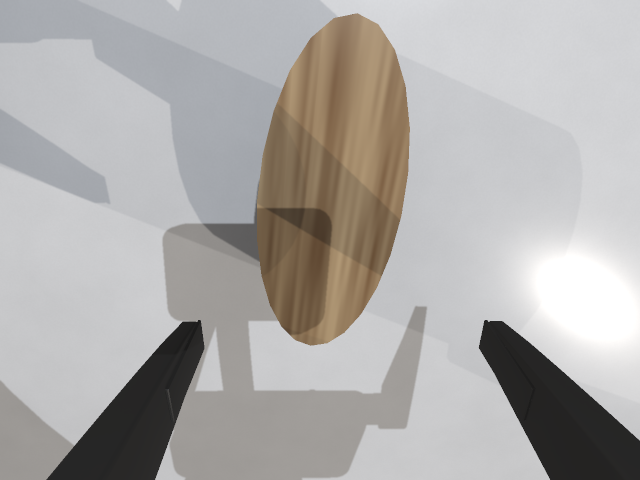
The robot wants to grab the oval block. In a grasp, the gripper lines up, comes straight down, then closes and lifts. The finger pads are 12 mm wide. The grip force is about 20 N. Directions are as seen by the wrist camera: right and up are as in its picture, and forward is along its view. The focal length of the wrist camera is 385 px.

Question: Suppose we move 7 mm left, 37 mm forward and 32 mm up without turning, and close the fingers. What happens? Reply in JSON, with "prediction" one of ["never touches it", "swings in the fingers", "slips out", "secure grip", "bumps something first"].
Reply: {"prediction": "secure grip"}

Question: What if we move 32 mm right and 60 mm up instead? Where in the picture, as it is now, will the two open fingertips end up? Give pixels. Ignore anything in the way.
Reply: (293, 165) and (570, 167)

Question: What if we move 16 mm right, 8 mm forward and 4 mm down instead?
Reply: (253, 340) and (516, 339)

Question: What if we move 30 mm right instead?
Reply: (288, 334) and (566, 333)

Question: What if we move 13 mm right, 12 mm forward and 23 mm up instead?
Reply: (245, 268) and (500, 268)

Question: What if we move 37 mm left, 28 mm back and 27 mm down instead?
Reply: (40, 454) and (393, 452)

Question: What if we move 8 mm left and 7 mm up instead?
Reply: (180, 314) and (459, 313)

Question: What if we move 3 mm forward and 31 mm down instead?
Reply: (205, 418) and (477, 417)
